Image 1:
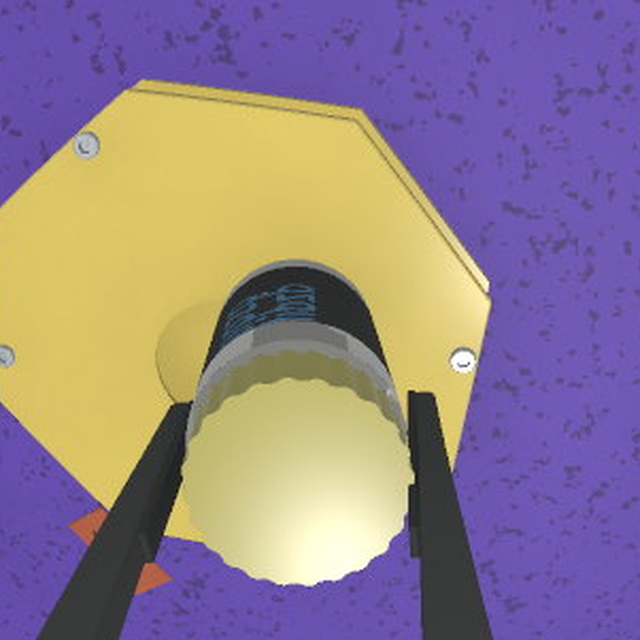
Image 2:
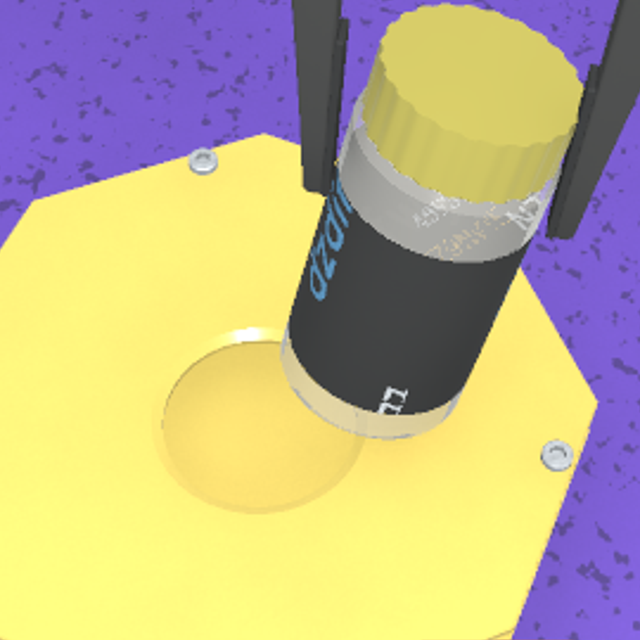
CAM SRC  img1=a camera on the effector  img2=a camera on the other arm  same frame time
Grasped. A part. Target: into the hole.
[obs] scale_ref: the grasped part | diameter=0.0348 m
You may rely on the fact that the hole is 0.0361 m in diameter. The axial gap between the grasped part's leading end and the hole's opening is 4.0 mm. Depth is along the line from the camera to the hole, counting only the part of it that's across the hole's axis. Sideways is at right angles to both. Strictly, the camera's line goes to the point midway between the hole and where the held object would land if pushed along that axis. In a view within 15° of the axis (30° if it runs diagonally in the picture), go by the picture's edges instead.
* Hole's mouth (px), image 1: [226, 371]
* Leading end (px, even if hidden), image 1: [295, 334]
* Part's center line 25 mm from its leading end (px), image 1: [295, 372]
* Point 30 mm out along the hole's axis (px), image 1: [195, 445]
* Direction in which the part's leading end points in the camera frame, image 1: [-0.17, -0.28, 0.94]
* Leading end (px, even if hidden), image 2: [369, 371]
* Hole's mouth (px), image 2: [259, 417]
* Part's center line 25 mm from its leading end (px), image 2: [403, 282]
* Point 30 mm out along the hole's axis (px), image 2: [256, 329]
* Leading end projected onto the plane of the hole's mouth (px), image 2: [368, 382]
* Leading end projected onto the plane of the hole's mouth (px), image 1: [298, 326]
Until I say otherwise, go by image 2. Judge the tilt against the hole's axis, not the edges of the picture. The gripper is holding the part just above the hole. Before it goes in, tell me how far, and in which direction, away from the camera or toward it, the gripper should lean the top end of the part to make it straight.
8 degrees, toward the camera
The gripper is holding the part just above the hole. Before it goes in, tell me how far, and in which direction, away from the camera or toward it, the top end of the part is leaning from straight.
8 degrees, away from the camera
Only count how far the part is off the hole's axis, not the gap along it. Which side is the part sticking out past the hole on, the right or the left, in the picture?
right
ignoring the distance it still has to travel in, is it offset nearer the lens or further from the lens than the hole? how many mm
further from the lens, 8 mm
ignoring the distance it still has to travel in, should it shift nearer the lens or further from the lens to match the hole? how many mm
nearer the lens, 8 mm
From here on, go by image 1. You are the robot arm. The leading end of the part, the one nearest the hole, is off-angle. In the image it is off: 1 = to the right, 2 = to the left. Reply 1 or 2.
2
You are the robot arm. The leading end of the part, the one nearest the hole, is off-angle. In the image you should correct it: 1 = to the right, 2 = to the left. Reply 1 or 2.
1
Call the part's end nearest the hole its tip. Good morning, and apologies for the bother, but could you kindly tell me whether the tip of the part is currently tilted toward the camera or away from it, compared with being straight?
Away
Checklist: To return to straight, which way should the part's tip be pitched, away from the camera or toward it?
The tip should be pitched 14° toward the camera.
